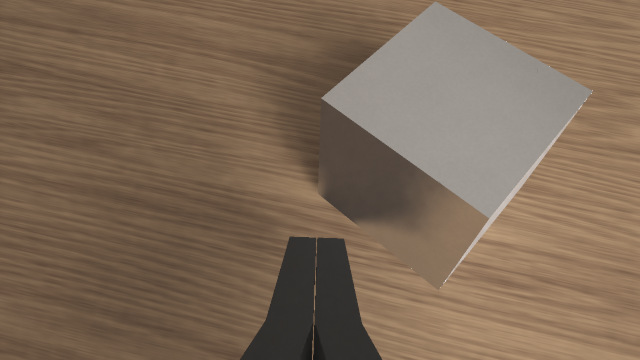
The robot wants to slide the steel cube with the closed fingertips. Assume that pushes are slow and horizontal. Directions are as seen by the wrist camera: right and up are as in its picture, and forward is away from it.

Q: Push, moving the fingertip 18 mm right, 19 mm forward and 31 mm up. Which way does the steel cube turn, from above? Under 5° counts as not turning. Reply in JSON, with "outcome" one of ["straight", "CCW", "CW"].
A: {"outcome": "CW"}

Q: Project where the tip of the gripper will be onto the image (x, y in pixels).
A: (384, 139)

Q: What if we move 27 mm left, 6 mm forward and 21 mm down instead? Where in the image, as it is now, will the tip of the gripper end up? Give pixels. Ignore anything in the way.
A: (204, 349)

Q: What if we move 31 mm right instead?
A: (451, 267)

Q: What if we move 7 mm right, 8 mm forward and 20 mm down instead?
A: (344, 342)
